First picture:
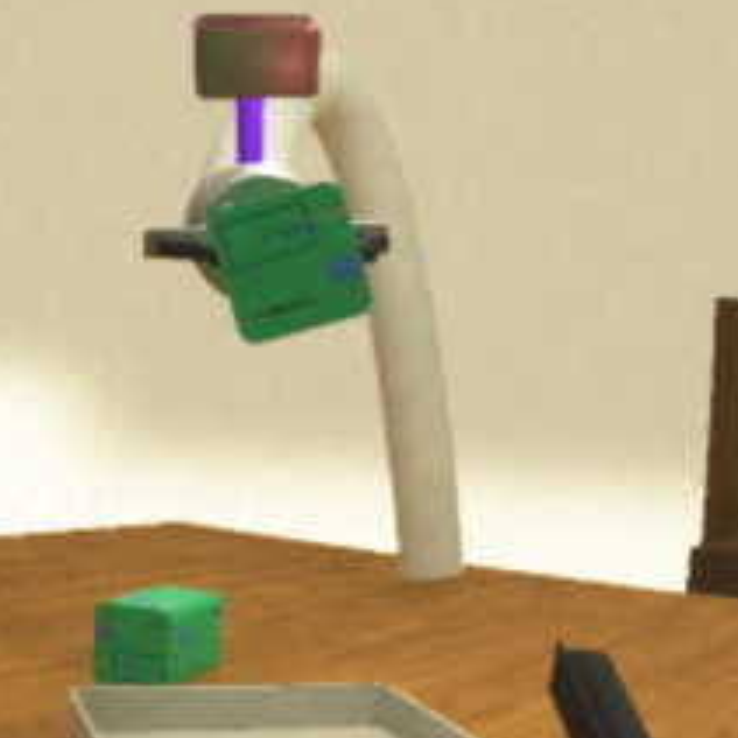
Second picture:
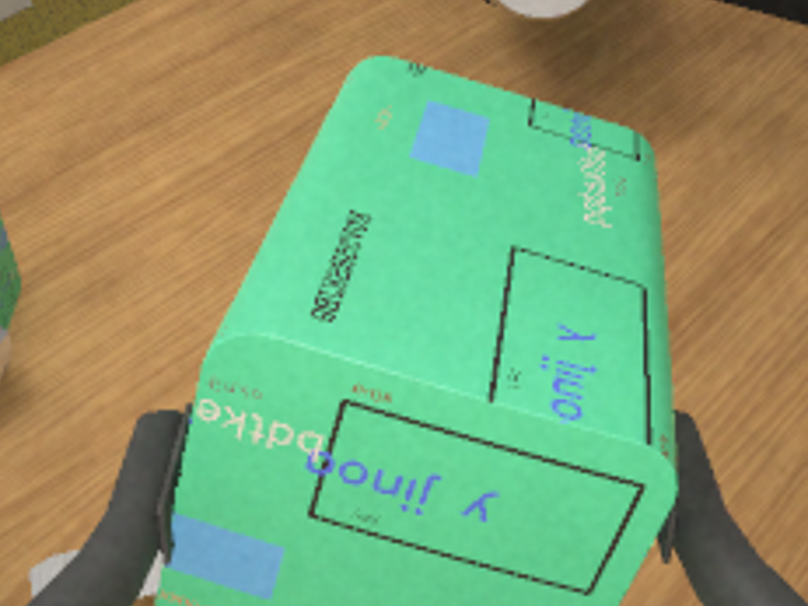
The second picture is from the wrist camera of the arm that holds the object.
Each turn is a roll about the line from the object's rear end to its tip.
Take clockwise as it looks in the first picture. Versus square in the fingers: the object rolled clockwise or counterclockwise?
counterclockwise
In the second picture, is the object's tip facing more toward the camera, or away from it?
away
